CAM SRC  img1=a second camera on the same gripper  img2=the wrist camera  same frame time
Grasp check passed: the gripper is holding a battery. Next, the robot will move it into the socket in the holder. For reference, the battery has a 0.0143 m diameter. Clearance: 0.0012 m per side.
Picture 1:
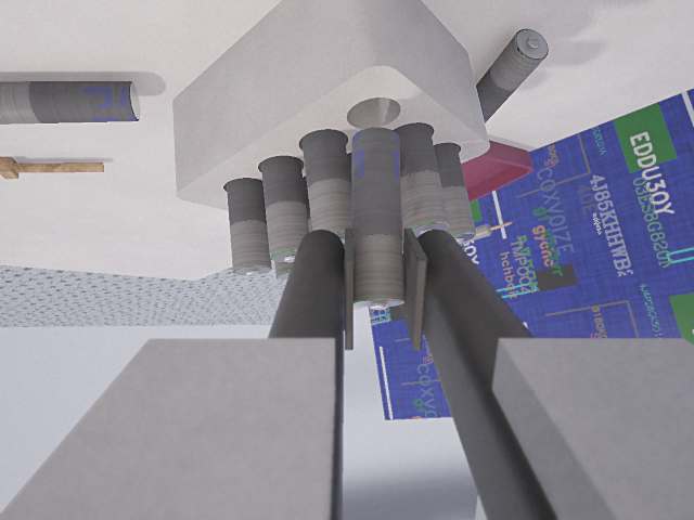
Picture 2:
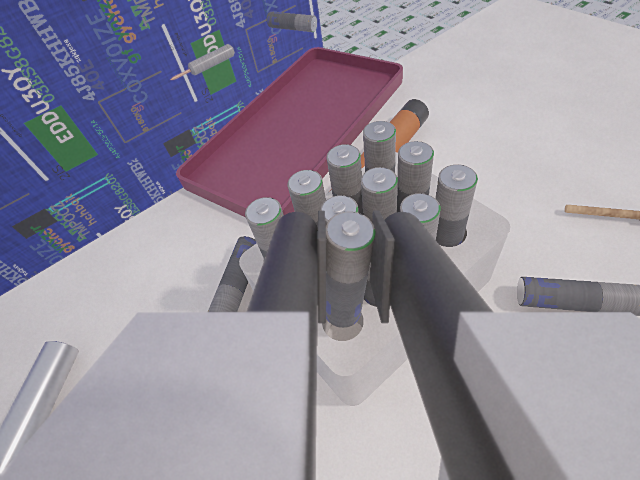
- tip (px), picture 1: (375, 138)
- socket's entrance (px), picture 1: (373, 114)
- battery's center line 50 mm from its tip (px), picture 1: (378, 303)
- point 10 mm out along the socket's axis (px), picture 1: (378, 143)
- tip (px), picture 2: (342, 310)
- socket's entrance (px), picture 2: (342, 321)
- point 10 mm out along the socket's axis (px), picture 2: (340, 309)
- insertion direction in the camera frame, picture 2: [0.13, 0.60, 0.79]
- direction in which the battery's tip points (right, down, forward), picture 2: [0.00, 0.60, 0.80]
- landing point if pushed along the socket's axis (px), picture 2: (344, 319)
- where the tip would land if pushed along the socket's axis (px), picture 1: (371, 115)
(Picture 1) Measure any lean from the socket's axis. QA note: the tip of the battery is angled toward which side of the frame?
Right
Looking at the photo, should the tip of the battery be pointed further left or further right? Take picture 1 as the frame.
It should be pointed further left.
